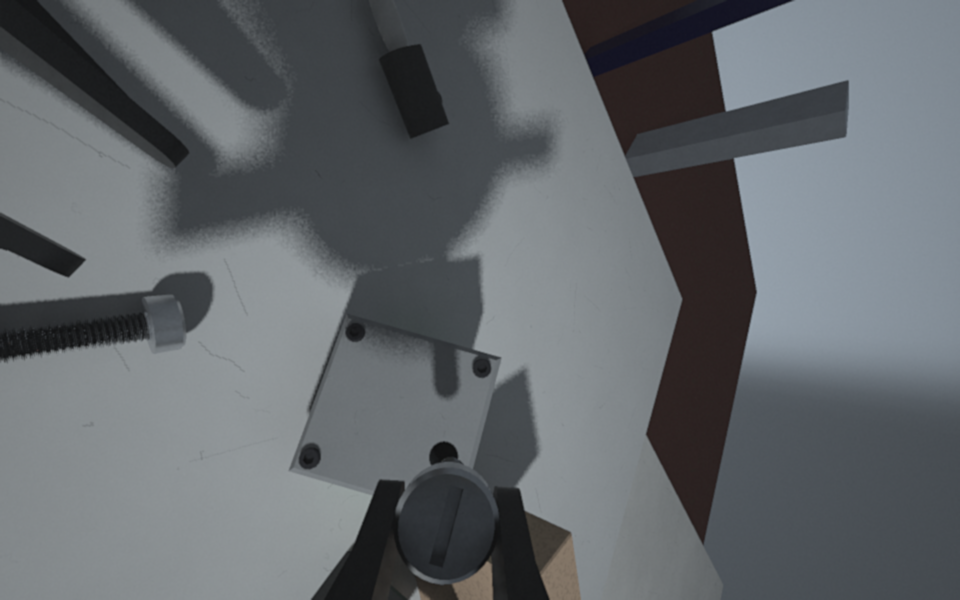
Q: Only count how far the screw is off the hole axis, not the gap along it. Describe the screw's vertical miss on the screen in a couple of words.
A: Too far down

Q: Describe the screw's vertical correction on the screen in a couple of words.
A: Move it up

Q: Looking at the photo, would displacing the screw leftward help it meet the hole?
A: Yes

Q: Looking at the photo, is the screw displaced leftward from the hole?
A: No

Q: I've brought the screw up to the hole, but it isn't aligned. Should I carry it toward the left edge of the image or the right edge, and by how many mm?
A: The left edge, 2.5 mm
